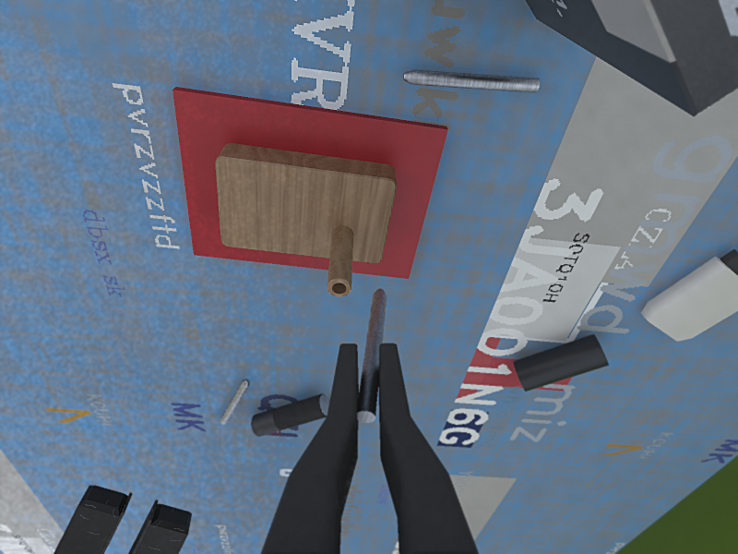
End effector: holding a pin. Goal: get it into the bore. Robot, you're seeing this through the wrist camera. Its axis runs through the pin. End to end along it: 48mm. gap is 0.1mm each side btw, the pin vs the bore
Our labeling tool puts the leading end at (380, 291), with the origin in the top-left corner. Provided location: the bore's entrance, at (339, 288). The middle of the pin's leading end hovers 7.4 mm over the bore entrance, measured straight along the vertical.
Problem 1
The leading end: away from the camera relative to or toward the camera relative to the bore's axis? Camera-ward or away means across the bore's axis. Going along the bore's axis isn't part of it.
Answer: toward
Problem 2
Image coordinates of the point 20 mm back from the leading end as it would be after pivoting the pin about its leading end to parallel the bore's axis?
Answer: (382, 335)
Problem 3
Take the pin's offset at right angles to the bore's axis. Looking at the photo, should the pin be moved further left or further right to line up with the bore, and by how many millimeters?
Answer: Further left, 14 mm
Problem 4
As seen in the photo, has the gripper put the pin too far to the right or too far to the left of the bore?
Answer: It has put it too far to the right.
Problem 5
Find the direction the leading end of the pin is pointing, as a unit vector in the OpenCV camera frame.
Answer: [0.10, -0.62, 0.78]
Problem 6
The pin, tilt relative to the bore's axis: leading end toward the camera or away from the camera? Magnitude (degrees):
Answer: away, 0.7°
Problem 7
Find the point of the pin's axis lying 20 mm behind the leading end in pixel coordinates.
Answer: (375, 334)
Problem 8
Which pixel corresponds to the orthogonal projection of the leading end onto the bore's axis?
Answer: (338, 302)
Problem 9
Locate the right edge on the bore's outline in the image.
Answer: (346, 288)
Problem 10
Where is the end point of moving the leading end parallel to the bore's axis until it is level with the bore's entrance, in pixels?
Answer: (379, 277)
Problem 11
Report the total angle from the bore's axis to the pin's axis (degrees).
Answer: 5.9°
